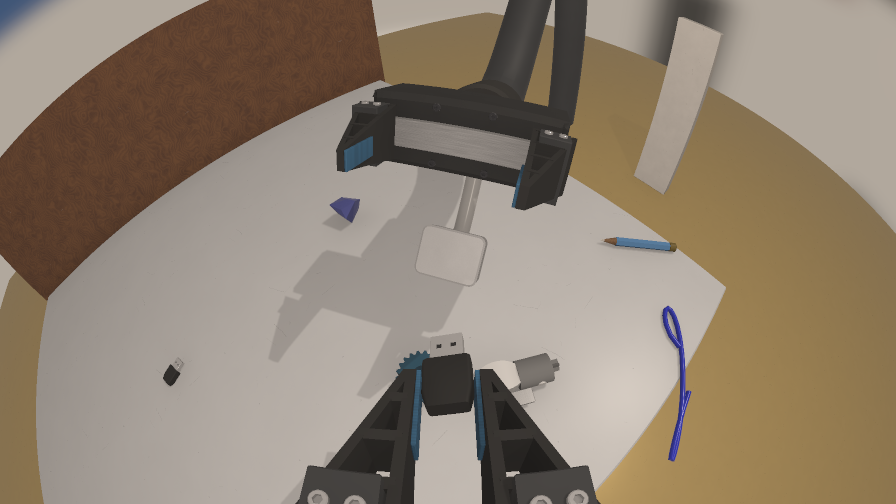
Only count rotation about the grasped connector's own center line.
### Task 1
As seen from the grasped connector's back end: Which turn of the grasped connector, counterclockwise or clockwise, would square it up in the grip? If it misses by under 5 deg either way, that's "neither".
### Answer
clockwise
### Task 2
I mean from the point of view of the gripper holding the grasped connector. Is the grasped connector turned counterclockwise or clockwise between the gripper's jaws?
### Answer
counterclockwise
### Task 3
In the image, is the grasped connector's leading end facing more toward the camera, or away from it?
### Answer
away
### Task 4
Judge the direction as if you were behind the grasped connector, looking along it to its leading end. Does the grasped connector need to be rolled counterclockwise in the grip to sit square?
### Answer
no
